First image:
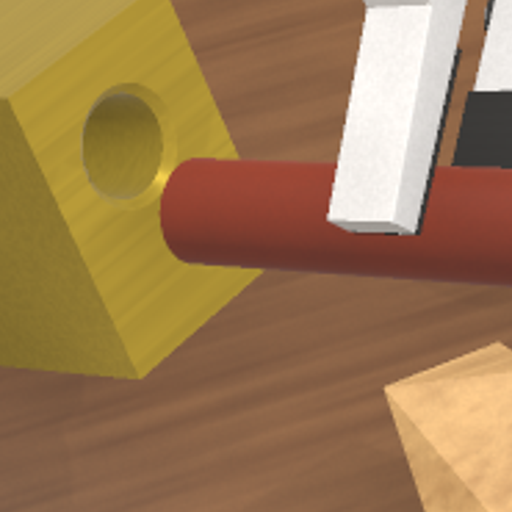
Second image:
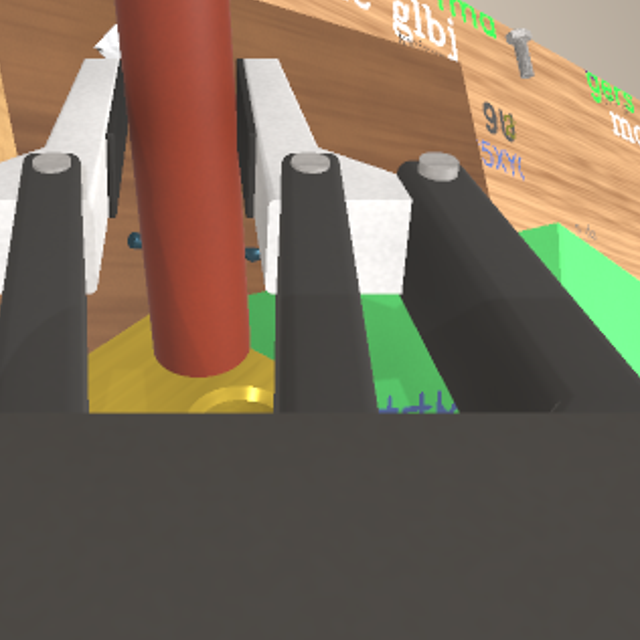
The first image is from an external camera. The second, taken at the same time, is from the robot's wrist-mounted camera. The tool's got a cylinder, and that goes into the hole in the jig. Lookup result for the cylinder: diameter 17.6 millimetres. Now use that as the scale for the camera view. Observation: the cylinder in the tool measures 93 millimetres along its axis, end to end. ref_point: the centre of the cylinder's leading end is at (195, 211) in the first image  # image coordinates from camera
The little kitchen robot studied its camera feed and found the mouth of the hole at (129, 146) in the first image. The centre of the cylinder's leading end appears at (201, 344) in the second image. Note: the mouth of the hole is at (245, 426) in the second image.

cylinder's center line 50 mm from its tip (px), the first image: (444, 224)
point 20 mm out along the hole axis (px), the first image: (211, 145)
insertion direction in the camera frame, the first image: [-0.62, -0.02, 0.78]
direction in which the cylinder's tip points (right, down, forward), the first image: [-0.71, -0.04, 0.71]
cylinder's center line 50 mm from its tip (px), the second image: (179, 91)
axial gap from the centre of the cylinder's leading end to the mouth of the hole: 11 mm
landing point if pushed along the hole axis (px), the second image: (199, 392)
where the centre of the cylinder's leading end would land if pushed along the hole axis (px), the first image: (151, 210)

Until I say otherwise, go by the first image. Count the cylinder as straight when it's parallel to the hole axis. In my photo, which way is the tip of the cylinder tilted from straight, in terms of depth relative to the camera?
Toward the camera

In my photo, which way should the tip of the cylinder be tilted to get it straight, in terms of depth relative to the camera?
Away from the camera

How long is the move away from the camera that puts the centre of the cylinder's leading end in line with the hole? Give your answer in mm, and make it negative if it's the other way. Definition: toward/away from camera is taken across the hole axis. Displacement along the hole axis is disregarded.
-5

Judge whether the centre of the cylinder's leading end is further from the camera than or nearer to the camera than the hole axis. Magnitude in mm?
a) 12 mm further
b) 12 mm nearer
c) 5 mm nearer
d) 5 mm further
d

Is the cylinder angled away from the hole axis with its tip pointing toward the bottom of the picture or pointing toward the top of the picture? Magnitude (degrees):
up, 2°

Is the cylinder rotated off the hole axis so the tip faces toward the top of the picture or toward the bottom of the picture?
up
